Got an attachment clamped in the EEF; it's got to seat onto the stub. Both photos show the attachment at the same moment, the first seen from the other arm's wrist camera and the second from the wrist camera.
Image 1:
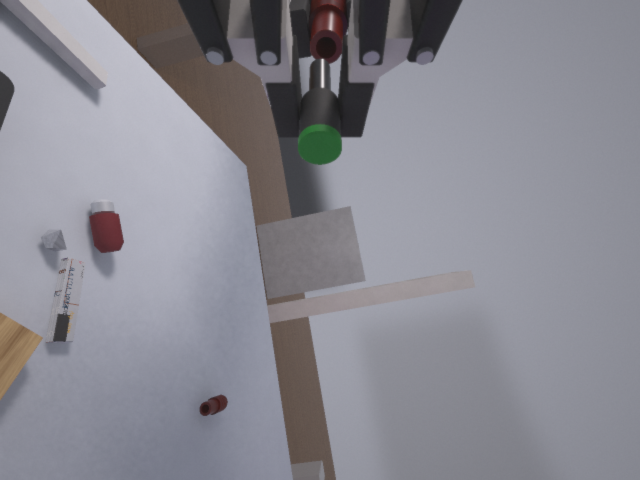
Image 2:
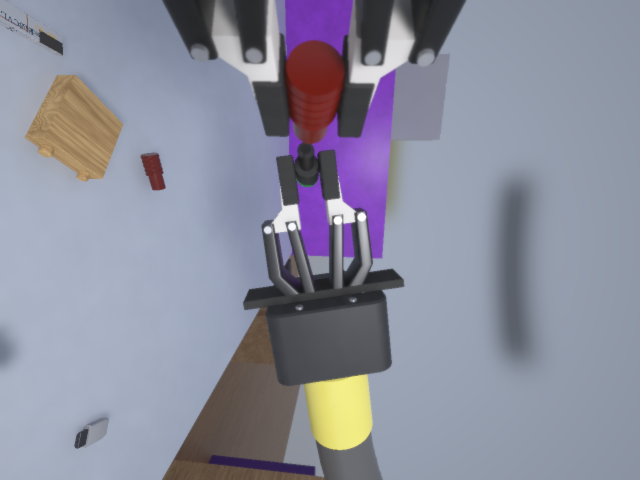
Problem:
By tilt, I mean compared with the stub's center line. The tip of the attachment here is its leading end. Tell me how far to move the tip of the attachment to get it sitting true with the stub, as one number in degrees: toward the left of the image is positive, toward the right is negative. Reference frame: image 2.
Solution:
-3°

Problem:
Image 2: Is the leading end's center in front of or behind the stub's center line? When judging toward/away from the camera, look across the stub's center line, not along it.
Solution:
Behind

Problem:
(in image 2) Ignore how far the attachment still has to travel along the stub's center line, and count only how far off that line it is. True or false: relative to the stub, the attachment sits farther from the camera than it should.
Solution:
True

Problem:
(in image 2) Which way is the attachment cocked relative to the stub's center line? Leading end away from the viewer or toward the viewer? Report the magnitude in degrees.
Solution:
0°

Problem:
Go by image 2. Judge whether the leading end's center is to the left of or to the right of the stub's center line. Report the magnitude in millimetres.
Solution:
3 mm right

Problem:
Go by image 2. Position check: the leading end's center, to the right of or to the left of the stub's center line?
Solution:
Right
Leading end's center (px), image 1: [326, 48]
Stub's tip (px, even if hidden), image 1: [319, 67]
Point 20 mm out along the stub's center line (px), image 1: [319, 43]
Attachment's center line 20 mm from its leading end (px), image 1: [327, 27]
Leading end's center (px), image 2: [310, 127]
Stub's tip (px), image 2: [305, 148]
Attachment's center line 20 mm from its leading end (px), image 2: [312, 105]
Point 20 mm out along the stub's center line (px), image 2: [304, 133]
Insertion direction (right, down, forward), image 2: [-0.02, 0.07, 1.00]
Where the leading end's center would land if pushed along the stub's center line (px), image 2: [310, 144]
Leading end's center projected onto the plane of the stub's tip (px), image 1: [326, 72]
